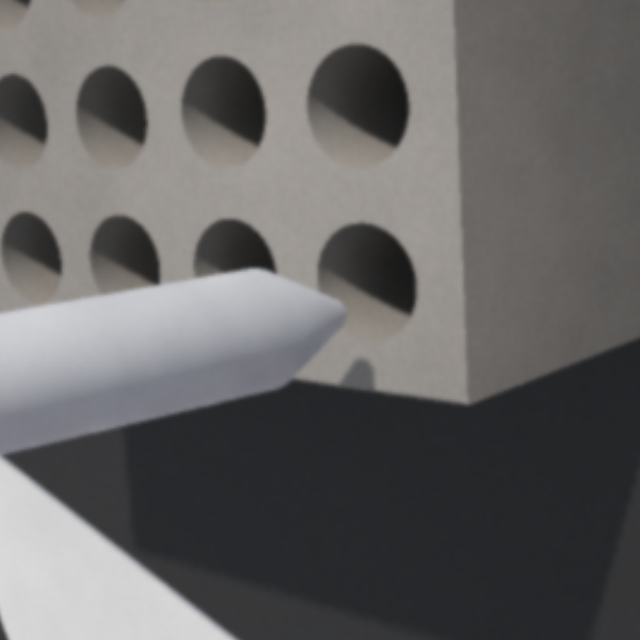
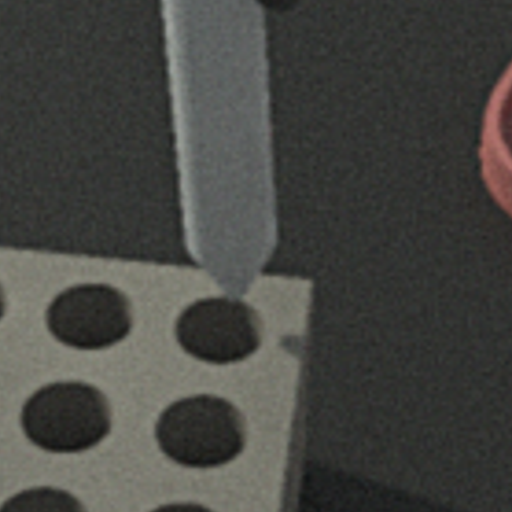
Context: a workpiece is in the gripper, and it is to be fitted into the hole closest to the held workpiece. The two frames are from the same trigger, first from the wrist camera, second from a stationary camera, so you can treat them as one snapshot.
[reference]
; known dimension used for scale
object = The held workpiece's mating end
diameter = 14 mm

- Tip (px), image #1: [335, 314]
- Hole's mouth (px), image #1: [365, 282]
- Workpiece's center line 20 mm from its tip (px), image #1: [211, 339]
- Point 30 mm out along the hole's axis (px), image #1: [188, 336]
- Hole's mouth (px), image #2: [220, 329]
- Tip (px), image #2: [235, 292]
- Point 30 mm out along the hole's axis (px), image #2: [222, 197]
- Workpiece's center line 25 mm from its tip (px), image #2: [227, 182]
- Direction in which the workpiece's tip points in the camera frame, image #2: [0.04, 0.73, 0.68]
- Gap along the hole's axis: 0.75 cm
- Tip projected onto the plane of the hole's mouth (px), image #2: [234, 324]
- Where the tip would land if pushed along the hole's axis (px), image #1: [376, 300]

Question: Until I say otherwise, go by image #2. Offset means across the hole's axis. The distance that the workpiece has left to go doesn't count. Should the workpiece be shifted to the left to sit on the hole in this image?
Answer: Yes

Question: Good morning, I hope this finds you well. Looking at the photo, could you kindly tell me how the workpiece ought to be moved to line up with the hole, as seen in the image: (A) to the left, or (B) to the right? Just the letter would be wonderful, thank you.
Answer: A
